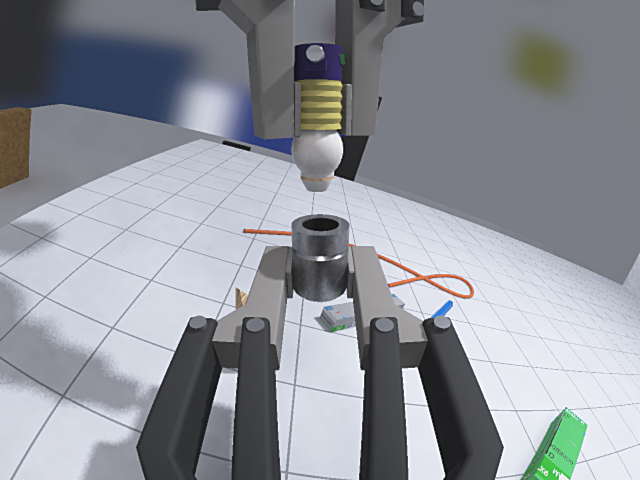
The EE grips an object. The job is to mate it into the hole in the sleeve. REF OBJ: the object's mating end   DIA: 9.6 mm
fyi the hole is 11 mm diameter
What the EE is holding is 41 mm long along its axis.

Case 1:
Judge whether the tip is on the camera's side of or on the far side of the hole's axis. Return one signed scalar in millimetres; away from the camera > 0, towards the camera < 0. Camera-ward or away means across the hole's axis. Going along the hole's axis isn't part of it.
-1.3
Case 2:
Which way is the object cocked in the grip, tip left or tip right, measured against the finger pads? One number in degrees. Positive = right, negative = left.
0
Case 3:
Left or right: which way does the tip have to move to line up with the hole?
Right
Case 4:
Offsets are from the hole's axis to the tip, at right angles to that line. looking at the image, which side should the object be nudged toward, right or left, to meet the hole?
right
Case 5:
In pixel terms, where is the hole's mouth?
(320, 224)
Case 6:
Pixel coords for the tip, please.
(316, 189)
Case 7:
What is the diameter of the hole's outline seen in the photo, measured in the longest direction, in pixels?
35 px
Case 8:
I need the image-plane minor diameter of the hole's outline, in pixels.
13 px
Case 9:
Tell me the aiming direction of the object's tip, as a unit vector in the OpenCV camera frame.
[-0.01, 0.91, 0.41]
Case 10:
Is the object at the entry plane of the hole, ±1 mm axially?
No
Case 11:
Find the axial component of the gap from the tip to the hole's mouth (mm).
11.4 mm
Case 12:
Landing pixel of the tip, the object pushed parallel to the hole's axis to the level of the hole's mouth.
(316, 225)
